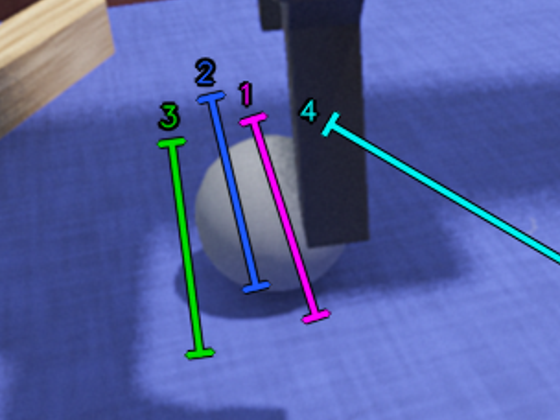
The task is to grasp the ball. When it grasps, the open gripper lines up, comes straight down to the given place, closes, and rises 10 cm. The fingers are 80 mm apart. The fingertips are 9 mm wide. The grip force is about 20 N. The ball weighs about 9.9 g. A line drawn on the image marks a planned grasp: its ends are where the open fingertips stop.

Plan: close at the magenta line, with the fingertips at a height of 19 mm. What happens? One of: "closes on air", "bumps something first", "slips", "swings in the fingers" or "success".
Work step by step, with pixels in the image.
Open fingertips: (253, 119) and (316, 316)
Way in: clear.
The fingers overlap it by 13 mm from their tips.
Width at the pads: 30 mm
Once gripped, the pads press on it about 10° from head-on.
Weight: about 9.9 g
Center of mass: (274, 213), 1 mm horizontally from the middle of where it's gripped
The pads can hold that.
Answer: success
